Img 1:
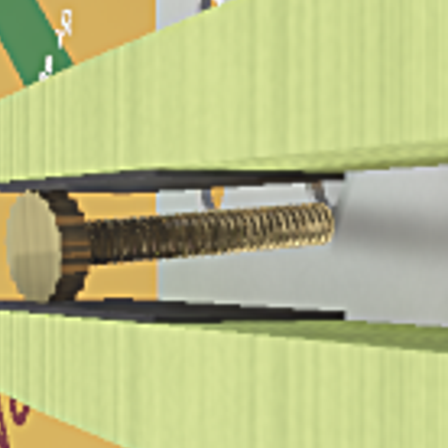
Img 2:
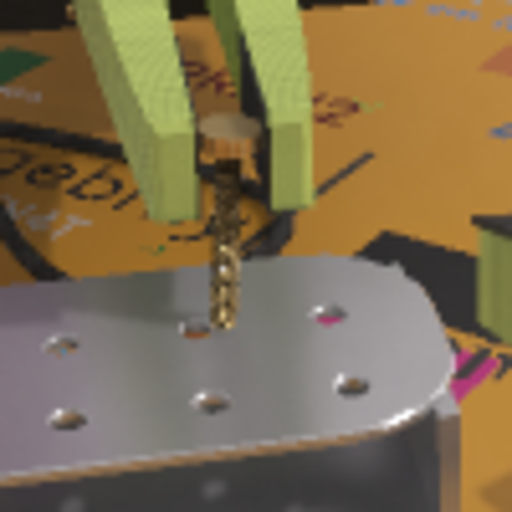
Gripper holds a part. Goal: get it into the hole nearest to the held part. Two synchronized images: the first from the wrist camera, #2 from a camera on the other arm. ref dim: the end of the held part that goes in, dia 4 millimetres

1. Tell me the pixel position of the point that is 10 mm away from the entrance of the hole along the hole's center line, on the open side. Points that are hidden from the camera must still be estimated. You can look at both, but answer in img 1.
(229, 180)
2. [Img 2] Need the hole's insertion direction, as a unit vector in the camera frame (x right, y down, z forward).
[0.01, 0.94, 0.33]
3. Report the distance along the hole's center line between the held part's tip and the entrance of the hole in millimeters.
0.3 mm
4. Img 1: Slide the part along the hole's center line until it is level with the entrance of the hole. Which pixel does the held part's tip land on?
(324, 223)
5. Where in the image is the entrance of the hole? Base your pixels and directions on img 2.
(197, 329)
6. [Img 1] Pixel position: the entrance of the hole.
(322, 182)
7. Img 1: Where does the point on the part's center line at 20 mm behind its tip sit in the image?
(135, 239)
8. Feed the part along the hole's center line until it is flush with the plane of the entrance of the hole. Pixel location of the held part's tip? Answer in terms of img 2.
(223, 325)
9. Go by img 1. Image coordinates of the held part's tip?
(321, 223)
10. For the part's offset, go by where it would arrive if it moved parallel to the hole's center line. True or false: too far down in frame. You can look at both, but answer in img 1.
True
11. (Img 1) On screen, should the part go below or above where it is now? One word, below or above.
above
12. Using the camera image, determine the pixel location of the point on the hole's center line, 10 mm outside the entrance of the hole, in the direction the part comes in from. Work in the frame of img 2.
(194, 267)
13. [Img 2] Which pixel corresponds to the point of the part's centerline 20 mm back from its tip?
(227, 194)
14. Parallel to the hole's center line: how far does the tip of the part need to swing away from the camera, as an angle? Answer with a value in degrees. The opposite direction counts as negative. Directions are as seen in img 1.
-3
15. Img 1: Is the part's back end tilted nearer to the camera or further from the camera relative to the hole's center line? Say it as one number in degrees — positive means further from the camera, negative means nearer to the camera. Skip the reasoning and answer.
-3
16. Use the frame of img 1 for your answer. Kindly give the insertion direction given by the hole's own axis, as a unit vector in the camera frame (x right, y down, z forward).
[0.93, 0.00, 0.38]
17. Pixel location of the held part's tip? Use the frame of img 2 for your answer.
(223, 323)
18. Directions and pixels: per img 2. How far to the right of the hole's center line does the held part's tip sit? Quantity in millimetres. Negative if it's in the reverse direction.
3.7
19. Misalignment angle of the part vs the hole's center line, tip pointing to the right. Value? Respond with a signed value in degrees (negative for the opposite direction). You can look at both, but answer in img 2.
-4
